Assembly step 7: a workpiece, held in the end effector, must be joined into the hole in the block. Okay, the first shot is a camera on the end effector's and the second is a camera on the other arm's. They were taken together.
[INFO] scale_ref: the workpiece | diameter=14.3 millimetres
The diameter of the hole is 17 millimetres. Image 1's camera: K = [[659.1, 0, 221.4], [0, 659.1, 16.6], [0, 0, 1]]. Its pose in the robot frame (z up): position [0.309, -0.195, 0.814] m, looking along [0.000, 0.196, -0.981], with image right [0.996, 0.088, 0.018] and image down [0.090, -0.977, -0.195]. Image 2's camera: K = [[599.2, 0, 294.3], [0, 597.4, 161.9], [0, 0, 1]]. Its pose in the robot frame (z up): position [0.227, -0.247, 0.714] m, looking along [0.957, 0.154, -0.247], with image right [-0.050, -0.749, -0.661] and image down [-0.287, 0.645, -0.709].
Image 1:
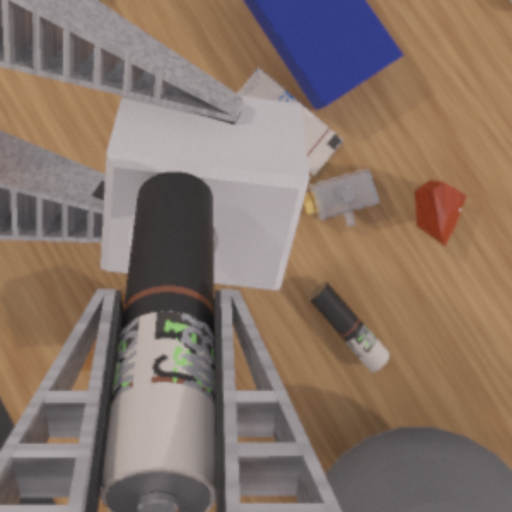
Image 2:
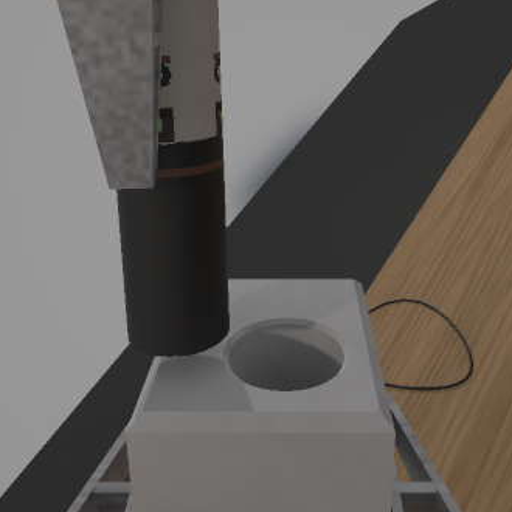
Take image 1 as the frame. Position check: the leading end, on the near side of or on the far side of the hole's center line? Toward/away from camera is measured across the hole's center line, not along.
near side
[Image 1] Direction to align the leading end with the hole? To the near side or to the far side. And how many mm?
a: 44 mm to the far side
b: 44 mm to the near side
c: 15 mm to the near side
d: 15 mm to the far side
d
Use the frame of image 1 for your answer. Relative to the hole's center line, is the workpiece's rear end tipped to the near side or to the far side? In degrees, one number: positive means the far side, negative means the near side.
-0.4
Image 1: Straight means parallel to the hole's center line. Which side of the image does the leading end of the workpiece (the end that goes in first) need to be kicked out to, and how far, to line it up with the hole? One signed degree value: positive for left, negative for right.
-3.1°
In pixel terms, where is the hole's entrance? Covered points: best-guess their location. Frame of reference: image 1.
(173, 239)
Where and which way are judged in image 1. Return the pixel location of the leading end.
(175, 198)
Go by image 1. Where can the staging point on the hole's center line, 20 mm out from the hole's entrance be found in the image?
(162, 328)
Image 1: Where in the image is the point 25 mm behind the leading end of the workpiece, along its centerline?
(168, 317)
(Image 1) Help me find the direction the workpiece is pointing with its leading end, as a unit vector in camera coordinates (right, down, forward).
[-0.02, -0.50, 0.87]
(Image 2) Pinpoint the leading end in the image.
(179, 332)
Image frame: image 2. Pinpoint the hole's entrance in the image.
(286, 350)
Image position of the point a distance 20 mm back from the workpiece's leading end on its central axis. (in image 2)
(172, 199)
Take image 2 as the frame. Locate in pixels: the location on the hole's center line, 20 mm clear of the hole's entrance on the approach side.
(285, 223)
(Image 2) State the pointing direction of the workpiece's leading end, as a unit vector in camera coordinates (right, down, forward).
[0.01, 0.97, 0.23]
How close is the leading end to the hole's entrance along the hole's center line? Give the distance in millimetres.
4 mm
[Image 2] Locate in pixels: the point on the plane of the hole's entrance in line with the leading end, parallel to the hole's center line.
(181, 353)
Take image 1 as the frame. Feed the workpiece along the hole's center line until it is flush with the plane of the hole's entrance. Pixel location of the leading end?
(177, 184)
